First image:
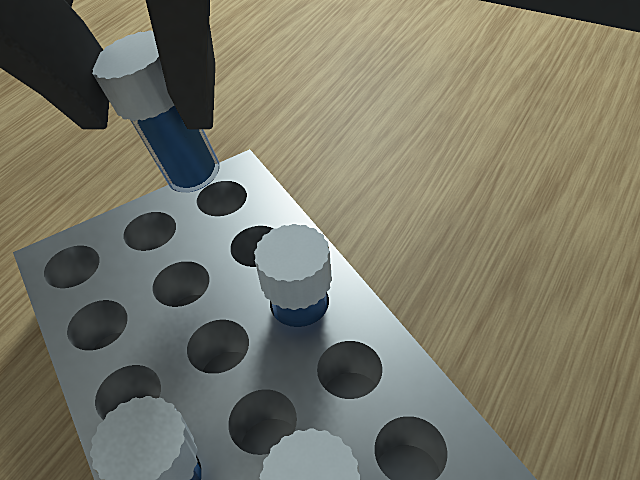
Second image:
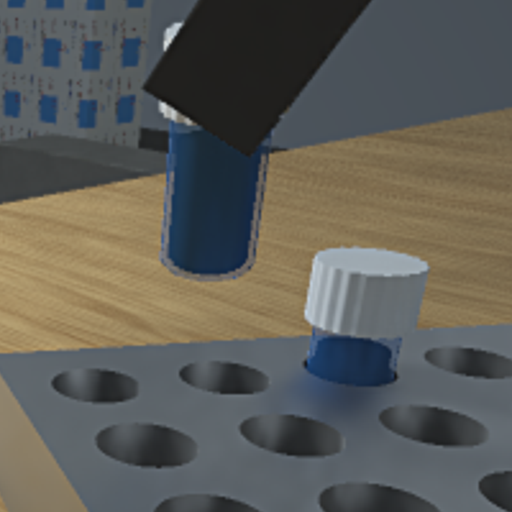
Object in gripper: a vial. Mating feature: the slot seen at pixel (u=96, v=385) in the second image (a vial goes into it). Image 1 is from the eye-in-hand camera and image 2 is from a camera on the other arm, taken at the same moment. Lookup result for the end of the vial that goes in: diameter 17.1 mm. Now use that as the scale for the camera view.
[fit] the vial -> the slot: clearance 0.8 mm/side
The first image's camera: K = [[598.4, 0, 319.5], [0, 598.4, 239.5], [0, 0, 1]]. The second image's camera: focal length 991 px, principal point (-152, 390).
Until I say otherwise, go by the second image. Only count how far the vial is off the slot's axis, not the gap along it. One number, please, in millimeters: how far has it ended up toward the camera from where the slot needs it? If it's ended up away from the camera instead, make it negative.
+3.7 mm
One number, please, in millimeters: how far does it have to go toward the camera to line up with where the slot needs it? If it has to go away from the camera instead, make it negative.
-3.7 mm
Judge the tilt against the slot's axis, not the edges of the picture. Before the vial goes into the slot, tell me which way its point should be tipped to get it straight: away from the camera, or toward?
Toward
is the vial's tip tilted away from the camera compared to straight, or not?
yes
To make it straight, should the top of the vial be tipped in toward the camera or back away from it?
It should be tipped 10.0 degrees back away from the camera.
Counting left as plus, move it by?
18.6 mm
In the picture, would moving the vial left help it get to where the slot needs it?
Yes
